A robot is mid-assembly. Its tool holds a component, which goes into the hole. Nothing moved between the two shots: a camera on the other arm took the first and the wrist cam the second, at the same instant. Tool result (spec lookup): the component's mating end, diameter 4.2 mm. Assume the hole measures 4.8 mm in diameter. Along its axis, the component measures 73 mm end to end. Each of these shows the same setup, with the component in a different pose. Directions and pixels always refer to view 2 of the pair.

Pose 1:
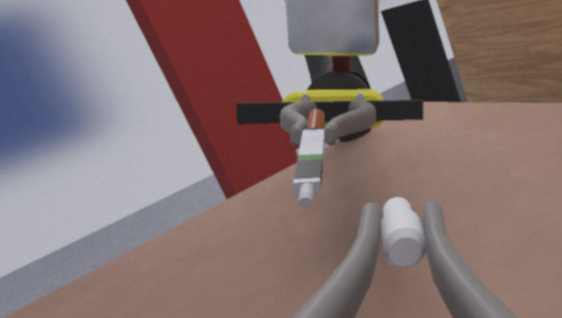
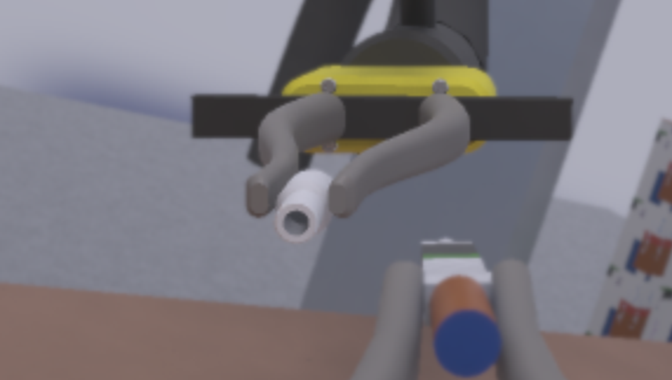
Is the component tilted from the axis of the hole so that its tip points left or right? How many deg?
left, 1°
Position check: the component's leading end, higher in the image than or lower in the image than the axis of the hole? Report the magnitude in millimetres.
lower, 2.2 mm
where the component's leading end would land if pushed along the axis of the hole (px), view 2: (444, 230)

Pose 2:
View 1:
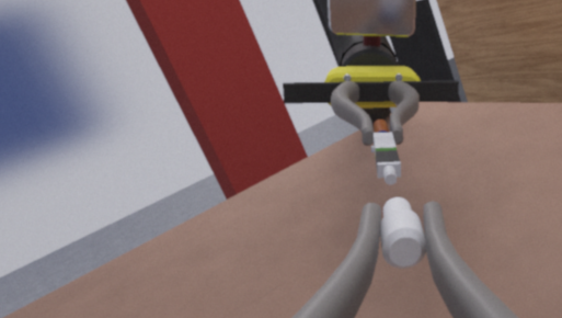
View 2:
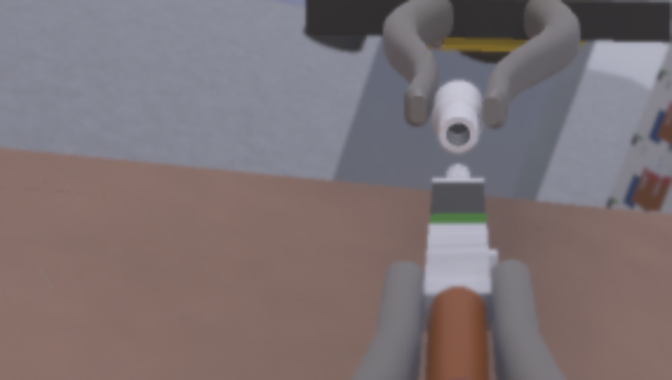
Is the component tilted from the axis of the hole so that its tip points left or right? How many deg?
0°
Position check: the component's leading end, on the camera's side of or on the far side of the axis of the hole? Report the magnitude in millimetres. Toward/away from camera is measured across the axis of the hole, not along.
0.0 mm
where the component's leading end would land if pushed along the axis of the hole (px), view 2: (458, 134)
